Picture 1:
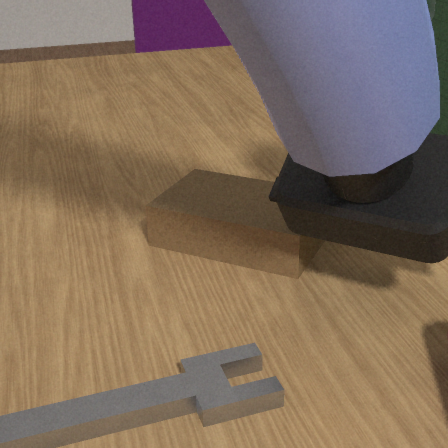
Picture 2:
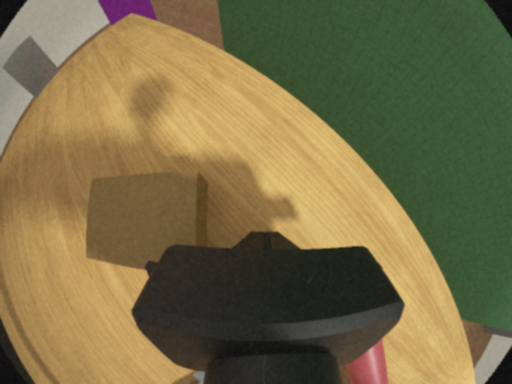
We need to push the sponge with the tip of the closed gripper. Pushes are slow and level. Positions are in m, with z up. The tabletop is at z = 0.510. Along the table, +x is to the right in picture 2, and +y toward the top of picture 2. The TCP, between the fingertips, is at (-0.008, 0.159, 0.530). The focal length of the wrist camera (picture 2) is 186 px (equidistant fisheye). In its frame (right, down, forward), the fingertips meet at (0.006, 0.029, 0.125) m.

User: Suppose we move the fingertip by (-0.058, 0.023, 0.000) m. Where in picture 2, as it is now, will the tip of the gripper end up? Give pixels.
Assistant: (184, 200)

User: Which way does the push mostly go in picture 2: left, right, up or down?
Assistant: left

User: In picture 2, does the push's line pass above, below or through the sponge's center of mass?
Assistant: Above it

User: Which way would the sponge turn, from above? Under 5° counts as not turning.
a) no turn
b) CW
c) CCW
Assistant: c
